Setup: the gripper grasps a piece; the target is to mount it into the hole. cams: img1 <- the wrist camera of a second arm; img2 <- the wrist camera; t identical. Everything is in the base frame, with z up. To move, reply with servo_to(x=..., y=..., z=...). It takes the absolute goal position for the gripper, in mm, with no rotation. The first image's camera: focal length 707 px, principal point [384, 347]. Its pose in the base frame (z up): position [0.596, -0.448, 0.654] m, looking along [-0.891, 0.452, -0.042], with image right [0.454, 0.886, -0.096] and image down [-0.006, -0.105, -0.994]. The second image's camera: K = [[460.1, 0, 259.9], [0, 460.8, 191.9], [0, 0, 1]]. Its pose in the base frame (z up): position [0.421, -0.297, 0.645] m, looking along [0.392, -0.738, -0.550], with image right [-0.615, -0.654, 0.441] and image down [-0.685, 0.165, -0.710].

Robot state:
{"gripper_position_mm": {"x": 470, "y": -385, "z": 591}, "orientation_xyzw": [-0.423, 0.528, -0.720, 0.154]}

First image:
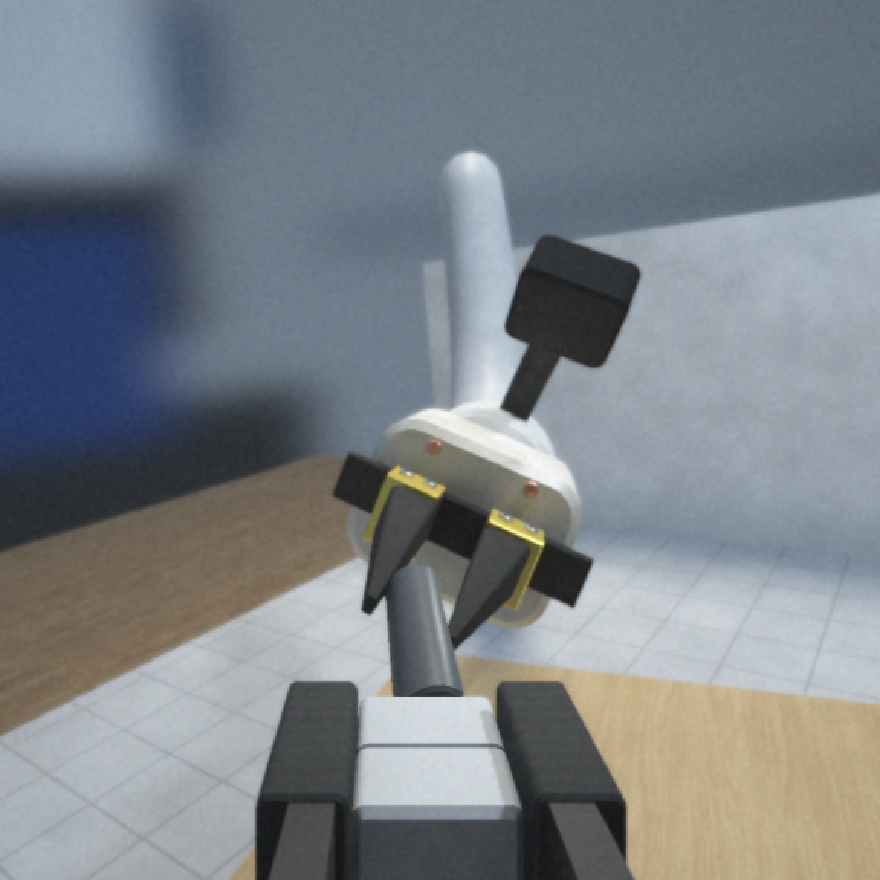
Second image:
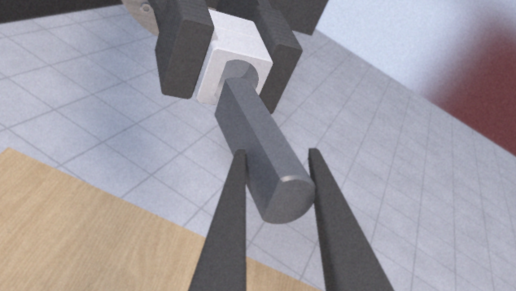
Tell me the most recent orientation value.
[-0.423, 0.528, -0.720, 0.154]
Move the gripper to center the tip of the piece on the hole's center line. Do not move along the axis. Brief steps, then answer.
Now at {"x": 470, "y": -385, "z": 591}
Move by {"x": -1, "y": -2, "z": 0}
x: 470 - 1 = 469
y: -385 - 2 = -387
z: 591 + 0 = 591
Answer: servo_to(x=469, y=-387, z=591)
